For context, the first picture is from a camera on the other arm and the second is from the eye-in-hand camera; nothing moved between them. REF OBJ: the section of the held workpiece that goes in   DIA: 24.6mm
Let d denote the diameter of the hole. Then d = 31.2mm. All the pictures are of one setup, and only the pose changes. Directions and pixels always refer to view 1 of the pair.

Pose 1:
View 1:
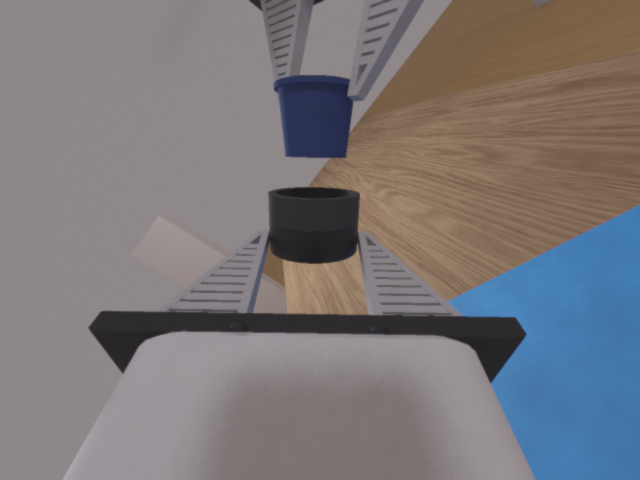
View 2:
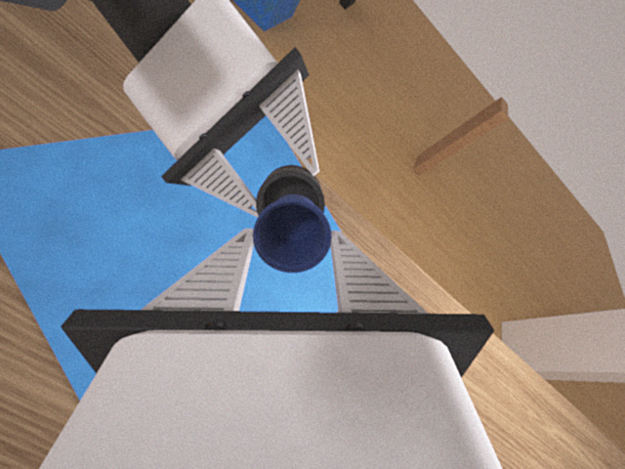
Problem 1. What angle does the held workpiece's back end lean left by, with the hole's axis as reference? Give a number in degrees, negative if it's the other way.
0
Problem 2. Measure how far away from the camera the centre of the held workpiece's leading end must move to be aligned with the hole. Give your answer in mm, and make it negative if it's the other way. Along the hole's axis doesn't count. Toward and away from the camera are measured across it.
-3.7
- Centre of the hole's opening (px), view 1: [314, 192]
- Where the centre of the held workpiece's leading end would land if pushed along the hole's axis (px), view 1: [315, 191]

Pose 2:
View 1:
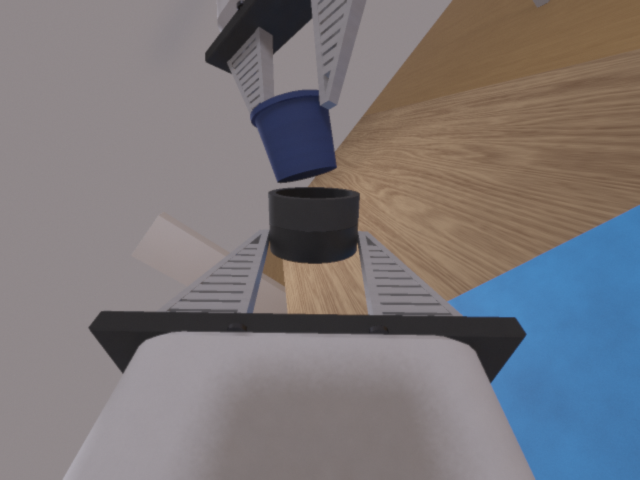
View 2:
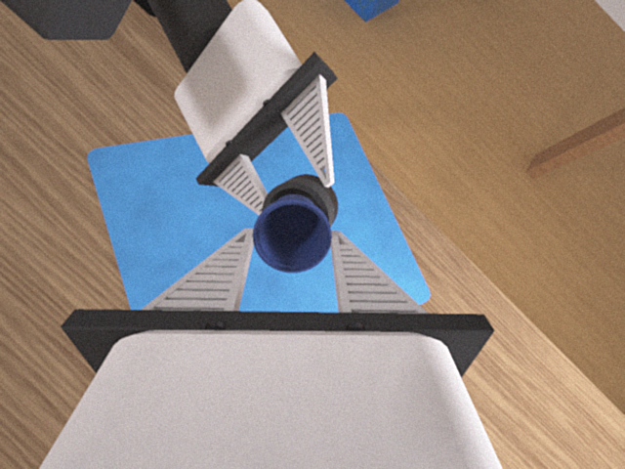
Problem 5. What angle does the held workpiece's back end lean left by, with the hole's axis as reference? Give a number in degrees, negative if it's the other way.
15
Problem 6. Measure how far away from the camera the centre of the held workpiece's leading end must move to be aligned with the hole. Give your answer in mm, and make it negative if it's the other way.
-0.1
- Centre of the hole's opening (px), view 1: [314, 192]
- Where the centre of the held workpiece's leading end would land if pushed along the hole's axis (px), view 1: [307, 192]

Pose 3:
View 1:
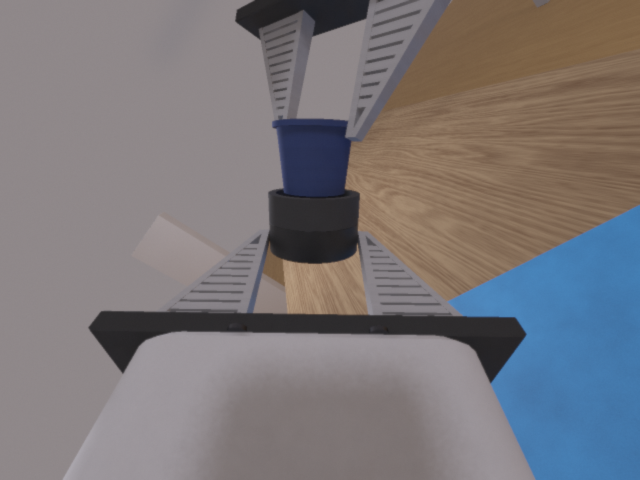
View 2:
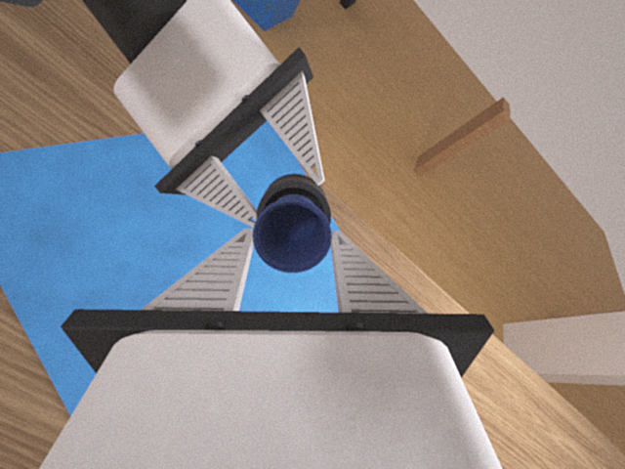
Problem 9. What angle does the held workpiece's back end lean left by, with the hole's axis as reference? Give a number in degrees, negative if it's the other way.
0
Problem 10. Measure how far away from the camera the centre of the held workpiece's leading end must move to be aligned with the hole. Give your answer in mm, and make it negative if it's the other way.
0.0
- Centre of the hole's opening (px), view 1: [314, 192]
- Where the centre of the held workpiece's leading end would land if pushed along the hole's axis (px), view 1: [314, 192]

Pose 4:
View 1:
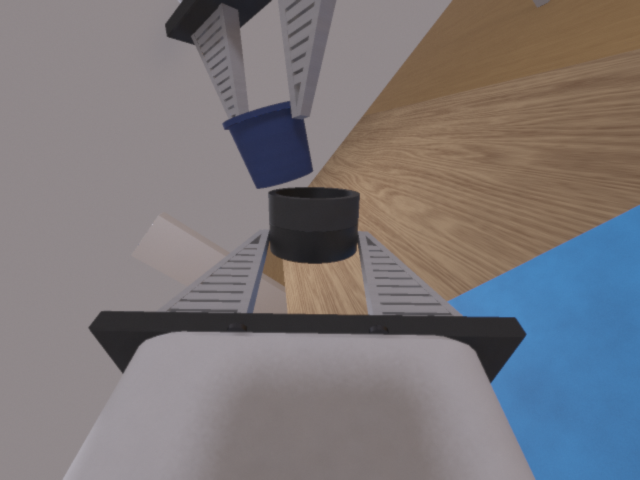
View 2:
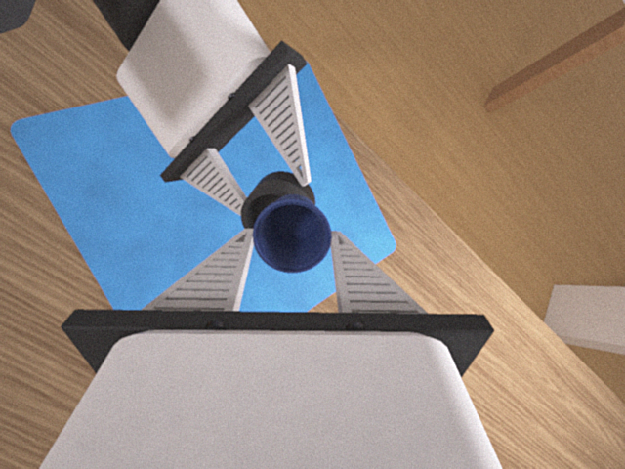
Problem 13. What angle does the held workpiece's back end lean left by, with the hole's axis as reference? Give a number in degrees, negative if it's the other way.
17
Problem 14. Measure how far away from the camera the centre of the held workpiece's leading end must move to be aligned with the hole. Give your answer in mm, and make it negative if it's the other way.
-4.0
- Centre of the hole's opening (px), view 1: [314, 192]
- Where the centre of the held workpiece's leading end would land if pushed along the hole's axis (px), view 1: [285, 190]
